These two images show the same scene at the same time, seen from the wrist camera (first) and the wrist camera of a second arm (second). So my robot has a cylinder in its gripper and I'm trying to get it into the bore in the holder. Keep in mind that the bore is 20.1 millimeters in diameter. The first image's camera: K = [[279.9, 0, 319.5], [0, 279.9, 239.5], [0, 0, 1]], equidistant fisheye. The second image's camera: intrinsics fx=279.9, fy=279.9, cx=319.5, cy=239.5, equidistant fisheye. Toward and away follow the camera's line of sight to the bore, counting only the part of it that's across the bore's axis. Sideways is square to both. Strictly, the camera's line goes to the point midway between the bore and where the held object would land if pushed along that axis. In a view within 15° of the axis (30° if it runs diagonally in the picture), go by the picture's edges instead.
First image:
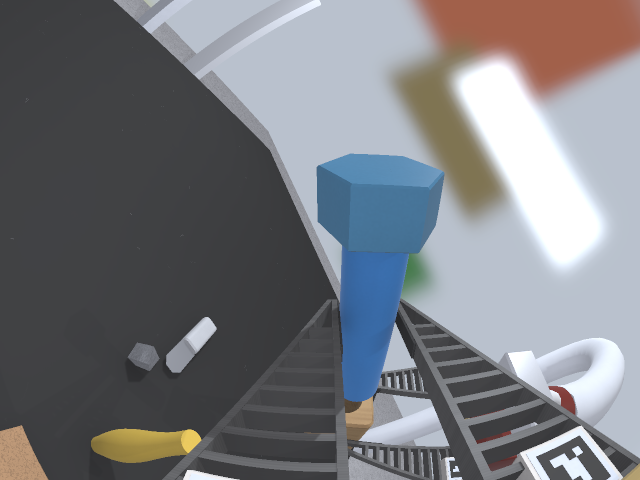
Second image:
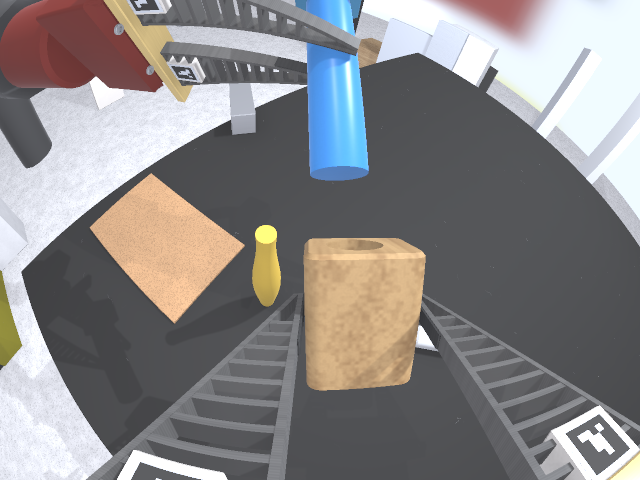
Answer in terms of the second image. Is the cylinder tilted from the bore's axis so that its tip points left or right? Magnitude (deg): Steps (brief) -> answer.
Tip at (339, 174)
50 mm back along its center line: (332, 55)
If it were straight, that would be at (337, 42)
The difference has a component of 6.7 px left
At about 2.65 px/mm, that's 6.7 / 2.65 = 2.5 mm
Its back end leans asin(2.5 / 50) = 3° that way, so its tip points right
Final answer: 3° right
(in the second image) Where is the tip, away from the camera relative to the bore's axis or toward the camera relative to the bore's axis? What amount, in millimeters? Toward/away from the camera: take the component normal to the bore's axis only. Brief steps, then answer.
The second image: tip at (339, 174), bore at (354, 244)
The first image: tip at (356, 383), bore at (344, 397)
Let g be the gap along the axis, d the offset away from the second image's camera, and s the offset to the right in the second image
s ≈ -5.4 mm
In the second image it looks 23.6 mm out along the axis: 0.98 g + 0.18 d + 0.01 s = 23.6
In the first image it looks 2.2 mm across the axis (right is positive): -0.97 d - 0.24 s = 2.2
Solving: g = 24.3 mm, d = -0.9 mm
Final answer: 0.9 mm toward
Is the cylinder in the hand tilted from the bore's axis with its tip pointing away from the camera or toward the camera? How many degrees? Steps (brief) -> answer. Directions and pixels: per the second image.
If it were straight, the cylinder would be seen about 94° from end-on
It's seen about 104° from end-on
Its back end leans 104 - 94 = 10° away from the camera, so its tip points toward the camera
Final answer: 10° toward
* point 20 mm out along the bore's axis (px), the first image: (354, 378)
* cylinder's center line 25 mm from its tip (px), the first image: (361, 352)
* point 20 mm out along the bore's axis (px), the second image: (355, 186)
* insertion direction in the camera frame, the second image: [0.00, 0.99, 0.17]
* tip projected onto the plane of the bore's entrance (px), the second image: (339, 244)
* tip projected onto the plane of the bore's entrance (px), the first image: (344, 405)
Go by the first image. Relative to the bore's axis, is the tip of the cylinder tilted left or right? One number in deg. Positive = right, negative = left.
9
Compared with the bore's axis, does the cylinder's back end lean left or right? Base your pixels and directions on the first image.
left
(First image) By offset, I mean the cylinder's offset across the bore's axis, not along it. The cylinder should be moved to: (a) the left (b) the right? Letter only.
a
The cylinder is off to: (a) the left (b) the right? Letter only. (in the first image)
b
